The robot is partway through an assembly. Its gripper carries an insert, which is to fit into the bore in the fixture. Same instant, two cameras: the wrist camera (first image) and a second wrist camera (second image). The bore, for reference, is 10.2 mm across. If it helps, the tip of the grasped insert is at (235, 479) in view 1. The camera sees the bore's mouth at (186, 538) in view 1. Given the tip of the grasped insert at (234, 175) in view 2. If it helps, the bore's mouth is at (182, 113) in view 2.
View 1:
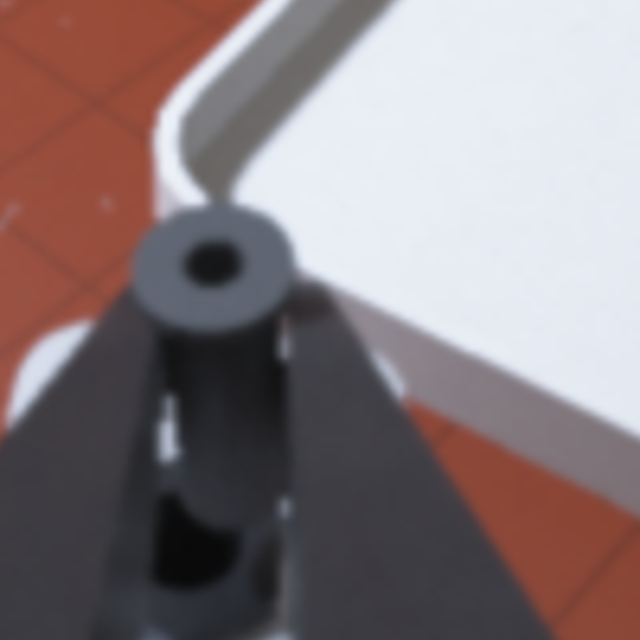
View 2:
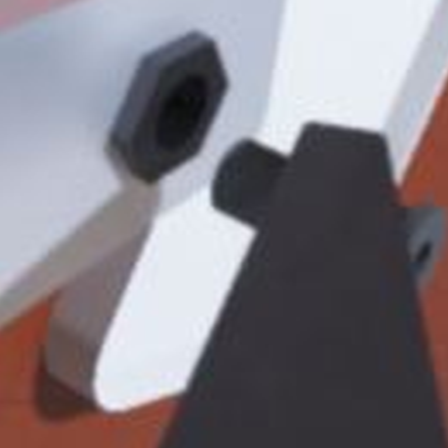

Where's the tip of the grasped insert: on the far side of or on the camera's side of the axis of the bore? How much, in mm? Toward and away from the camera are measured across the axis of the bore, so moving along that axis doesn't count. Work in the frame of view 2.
far side, 2 mm

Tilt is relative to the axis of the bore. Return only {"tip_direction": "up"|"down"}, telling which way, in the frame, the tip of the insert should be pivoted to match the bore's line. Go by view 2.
{"tip_direction": "up"}

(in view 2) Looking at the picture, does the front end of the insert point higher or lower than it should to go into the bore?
lower
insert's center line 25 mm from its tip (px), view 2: (417, 260)

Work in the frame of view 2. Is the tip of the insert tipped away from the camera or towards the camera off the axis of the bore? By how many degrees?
away, 3 degrees

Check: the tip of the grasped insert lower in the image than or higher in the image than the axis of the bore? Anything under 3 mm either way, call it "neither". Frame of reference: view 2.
lower

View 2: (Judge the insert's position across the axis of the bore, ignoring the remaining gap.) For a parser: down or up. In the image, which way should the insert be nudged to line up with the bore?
up
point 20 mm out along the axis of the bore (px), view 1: (182, 378)
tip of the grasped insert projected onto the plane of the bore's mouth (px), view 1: (236, 546)
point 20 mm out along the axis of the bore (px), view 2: (322, 184)
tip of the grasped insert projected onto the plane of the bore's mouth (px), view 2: (176, 145)
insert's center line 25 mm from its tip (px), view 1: (214, 266)

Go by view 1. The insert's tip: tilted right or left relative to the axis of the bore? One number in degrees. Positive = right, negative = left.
+4

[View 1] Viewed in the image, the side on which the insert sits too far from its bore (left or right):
Right

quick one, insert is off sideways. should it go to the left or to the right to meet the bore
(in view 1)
to the left
